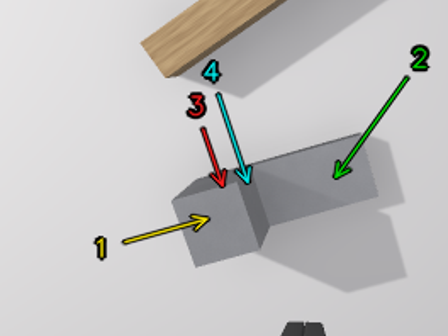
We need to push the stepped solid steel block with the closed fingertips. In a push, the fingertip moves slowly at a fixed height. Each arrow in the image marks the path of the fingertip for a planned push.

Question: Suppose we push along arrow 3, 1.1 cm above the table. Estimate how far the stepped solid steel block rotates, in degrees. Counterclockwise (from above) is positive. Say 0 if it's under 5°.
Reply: 19
